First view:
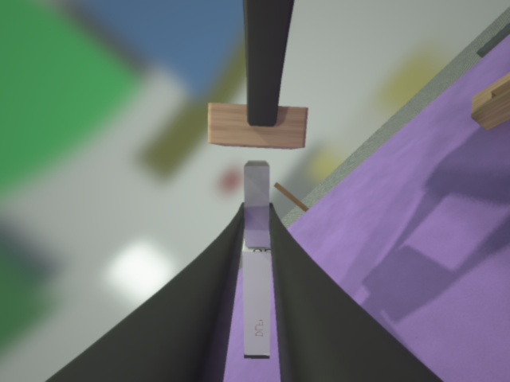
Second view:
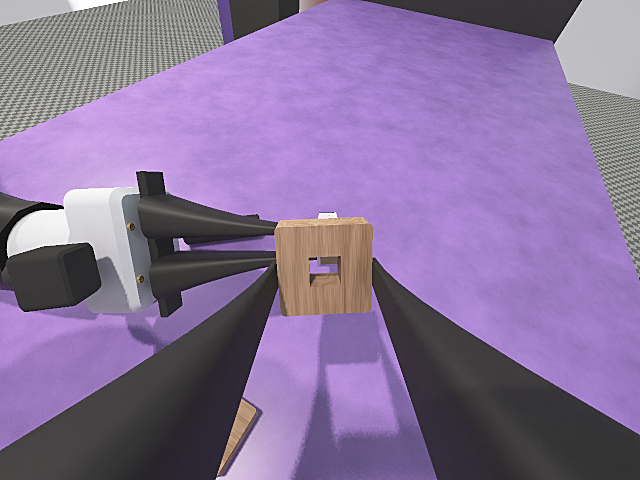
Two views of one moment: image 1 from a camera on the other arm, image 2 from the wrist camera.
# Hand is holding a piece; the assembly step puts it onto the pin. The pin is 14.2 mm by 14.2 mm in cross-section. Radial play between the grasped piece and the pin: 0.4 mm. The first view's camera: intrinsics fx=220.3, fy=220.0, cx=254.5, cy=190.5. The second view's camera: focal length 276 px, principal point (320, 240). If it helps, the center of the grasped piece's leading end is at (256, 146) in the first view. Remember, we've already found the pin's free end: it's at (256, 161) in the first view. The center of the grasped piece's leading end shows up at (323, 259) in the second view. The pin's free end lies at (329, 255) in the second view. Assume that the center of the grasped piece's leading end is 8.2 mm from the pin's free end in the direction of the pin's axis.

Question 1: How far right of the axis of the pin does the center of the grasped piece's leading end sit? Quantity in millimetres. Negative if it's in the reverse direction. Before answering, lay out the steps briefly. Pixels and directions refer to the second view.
Leading end at (323, 259), pin at (329, 255)
Gap along the axis ≈ 8.2 mm
Pushed straight on, it lands at (323, 255)
Its miss has a component of 6.0 px left
Scale that way ≈ 1.78 px/mm
Offset = 6.0 / 1.78 = 3.4 mm
So: -3.4
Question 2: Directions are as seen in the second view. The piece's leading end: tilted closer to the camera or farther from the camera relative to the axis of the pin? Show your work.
If it were straight, the piece would be seen about 17° from end-on
It's seen about 19° from end-on
Its rear end leans 19 - 17 = 2° farther from the camera, so its leading end points closer to the camera
So: Closer
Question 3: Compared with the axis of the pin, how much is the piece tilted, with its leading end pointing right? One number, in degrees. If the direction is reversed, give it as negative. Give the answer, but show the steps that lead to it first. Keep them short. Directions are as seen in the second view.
Leading end at (323, 259)
10 mm back along its center line: (324, 266)
If it were straight, that would be at (322, 265)
The difference has a component of 1.3 px right
At about 2.01 px/mm, that's 1.3 / 2.01 = 0.6 mm
Its rear end leans asin(0.6 / 10) = 3° that way, so its leading end points left
So: -3
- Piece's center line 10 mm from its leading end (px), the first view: (257, 128)
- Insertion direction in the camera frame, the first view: [0.00, 0.97, 0.23]
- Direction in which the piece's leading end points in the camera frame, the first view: [-0.05, 0.98, 0.17]
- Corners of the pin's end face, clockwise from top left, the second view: (319, 246), (338, 246), (338, 263), (320, 264)
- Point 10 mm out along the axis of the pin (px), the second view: (329, 260)
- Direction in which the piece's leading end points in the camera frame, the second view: [-0.04, -0.26, 0.96]
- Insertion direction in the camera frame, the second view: [0.02, -0.21, 0.98]
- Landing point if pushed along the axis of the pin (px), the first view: (256, 161)
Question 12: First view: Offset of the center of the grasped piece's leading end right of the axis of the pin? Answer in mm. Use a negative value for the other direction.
0.0
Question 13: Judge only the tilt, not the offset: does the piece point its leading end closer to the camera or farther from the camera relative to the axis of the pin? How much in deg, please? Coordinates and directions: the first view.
Closer, 4°
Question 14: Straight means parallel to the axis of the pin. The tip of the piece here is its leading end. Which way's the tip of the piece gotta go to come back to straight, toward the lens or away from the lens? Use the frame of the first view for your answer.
Away
